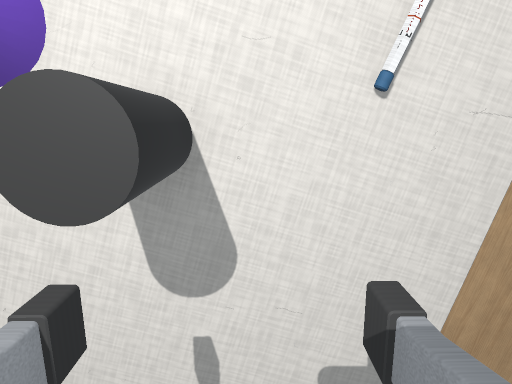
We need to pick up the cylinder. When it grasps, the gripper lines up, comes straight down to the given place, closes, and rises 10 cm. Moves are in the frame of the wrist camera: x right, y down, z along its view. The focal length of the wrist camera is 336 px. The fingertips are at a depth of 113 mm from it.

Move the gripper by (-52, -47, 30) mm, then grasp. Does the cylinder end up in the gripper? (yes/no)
yes

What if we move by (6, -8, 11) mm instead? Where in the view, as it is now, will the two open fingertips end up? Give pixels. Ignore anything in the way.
(115, 283) and (370, 280)

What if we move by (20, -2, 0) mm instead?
(145, 310) and (425, 307)

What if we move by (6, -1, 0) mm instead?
(102, 314) and (382, 311)

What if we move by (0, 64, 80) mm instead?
(155, 377) and (319, 374)

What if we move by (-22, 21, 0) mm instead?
(19, 379) and (300, 375)

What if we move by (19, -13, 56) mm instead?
(179, 250) and (366, 248)

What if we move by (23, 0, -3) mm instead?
(150, 321) and (438, 317)
